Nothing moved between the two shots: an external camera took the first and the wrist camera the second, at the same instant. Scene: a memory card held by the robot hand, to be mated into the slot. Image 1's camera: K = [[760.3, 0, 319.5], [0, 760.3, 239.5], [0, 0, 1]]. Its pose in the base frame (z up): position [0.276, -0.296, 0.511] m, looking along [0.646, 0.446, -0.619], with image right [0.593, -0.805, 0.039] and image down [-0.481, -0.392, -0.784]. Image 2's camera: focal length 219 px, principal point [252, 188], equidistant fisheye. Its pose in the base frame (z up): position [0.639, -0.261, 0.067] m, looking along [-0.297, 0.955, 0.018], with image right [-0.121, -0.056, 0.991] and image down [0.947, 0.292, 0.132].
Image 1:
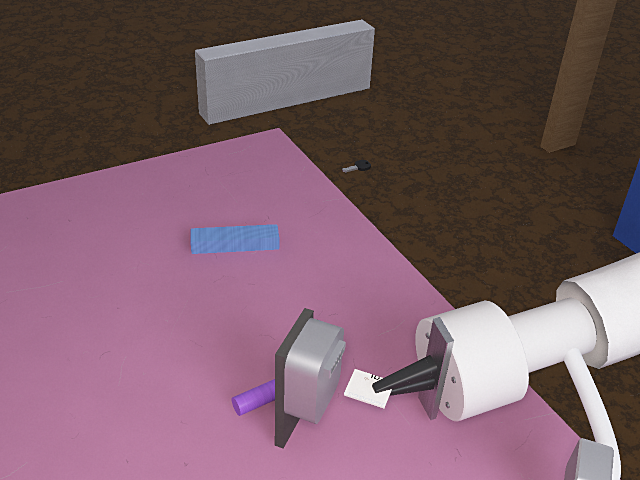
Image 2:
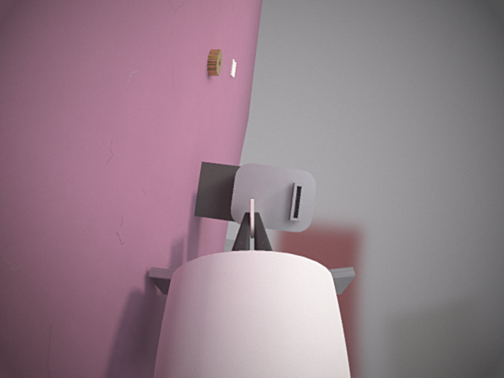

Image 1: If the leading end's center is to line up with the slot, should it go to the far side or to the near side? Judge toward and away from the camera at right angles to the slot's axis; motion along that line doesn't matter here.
Near side
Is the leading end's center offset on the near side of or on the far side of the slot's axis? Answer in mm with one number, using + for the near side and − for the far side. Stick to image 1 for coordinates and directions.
-36.5
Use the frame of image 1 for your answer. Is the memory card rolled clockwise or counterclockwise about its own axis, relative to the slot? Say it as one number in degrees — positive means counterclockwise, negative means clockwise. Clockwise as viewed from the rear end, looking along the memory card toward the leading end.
8
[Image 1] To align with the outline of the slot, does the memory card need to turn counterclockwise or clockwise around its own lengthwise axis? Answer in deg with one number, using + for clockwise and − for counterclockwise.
8
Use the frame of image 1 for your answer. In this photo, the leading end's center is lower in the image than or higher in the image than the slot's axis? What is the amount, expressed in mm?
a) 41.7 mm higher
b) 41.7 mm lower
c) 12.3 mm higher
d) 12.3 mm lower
d
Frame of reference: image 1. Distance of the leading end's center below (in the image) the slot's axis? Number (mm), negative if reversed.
12.3
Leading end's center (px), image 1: [349, 381]
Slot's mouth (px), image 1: [337, 360]
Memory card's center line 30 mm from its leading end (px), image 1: [386, 394]
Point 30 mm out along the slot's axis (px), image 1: [377, 373]
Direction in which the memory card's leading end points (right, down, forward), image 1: [-0.93, -0.25, 0.28]
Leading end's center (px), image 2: [250, 215]
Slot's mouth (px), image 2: [297, 202]
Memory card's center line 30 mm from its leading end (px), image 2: [252, 218]
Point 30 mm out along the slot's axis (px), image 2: [307, 202]
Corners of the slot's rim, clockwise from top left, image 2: [297, 185], [301, 186], [297, 218], [293, 217]
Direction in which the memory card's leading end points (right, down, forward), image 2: [-0.04, 0.05, 1.00]
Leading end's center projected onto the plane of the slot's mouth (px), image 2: [250, 214]
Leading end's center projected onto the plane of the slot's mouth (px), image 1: [342, 379]
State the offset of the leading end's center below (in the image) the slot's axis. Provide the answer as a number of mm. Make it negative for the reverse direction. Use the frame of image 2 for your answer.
9.7
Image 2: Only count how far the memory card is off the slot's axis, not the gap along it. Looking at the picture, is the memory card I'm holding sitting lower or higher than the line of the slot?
lower
